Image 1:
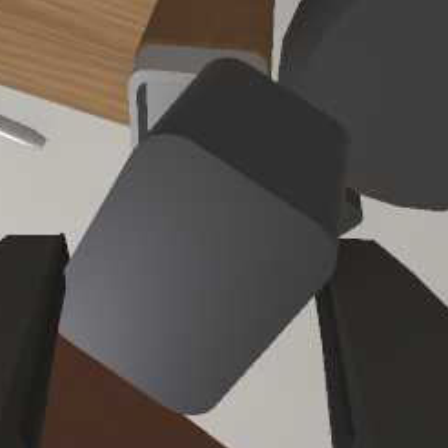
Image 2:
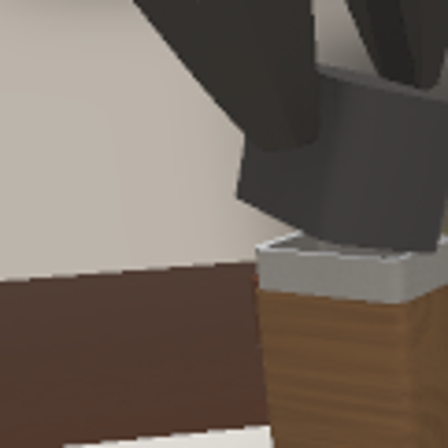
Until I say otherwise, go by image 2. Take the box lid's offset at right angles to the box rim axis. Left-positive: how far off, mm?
4.0 mm

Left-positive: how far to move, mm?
-4.0 mm

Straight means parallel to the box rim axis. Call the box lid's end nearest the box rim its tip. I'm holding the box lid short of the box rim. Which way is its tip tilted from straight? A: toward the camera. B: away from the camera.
A

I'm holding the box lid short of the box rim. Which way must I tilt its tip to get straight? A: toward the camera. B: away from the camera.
B

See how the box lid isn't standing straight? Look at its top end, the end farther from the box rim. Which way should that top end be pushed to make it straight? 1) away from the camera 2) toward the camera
2

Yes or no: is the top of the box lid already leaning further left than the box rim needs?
no

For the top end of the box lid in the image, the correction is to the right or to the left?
left

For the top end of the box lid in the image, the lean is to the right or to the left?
right

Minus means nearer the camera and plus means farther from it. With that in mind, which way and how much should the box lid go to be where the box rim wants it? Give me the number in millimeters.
+5.8 mm

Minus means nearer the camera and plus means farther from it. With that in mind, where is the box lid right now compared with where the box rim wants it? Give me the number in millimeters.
-5.8 mm

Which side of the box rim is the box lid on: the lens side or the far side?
the lens side
